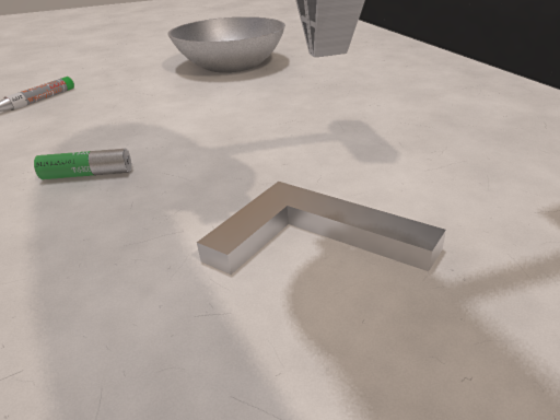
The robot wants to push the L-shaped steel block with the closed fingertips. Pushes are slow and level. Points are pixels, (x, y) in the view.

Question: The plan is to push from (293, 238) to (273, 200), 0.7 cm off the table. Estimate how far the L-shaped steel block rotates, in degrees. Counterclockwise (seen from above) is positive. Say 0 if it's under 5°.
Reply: -26
